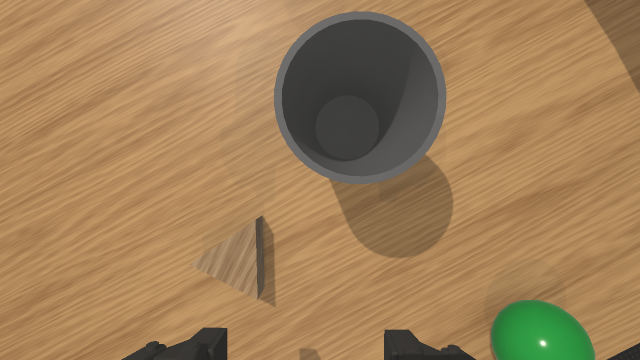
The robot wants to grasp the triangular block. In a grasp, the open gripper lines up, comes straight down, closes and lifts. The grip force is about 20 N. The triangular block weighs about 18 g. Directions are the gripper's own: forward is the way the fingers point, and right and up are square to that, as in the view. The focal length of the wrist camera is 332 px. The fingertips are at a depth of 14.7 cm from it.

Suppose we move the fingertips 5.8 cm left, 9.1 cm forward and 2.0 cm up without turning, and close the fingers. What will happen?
It's held firmly, and lifts cleanly.

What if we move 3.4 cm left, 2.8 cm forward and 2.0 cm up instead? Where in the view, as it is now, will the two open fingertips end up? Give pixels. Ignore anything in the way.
(180, 279) and (310, 280)

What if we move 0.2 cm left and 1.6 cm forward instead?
(234, 329) and (374, 330)

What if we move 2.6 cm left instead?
(169, 345) and (323, 347)
